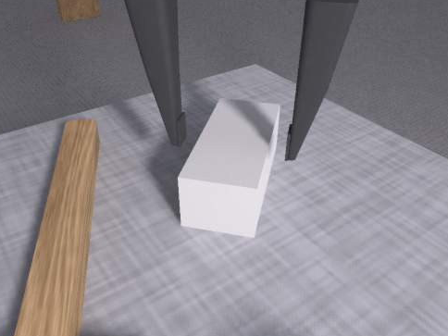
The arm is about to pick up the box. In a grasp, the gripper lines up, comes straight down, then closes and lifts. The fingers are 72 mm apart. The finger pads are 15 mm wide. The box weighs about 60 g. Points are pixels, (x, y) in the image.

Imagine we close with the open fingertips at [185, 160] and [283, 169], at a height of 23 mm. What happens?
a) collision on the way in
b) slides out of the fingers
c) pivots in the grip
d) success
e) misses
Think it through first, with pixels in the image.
Way in: clear.
The fingers overlap it by 18 mm from their tips.
Width at the pads: 50 mm
Once gripped, the pads press on it head-on.
Weight: about 60 g
Center of mass: [235, 159], 11 mm horizontally from the middle of where it's gripped
The pads can hold that.
Answer: d
